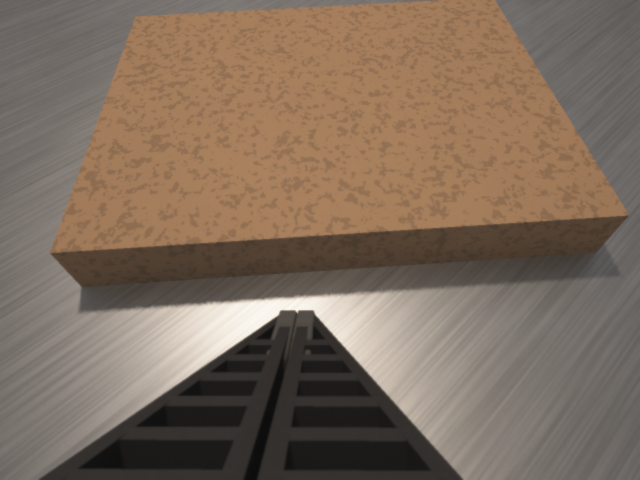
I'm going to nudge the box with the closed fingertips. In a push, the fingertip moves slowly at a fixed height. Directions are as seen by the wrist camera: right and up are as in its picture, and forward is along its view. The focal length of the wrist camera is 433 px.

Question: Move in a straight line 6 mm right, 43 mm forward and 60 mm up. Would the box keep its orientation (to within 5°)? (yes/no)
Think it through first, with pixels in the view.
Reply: The push goes from [297, 335] to [317, 167].
In the view, it goes mostly up.
The center of mass is at [326, 114]. Projected to the push's height, it's at [326, 107].
The push's line passes through the center of mass.
Pushing up, through the center of mass, slides it with almost no turn.
Answer: yes

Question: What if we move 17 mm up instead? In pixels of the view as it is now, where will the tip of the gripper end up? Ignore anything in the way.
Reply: [297, 280]
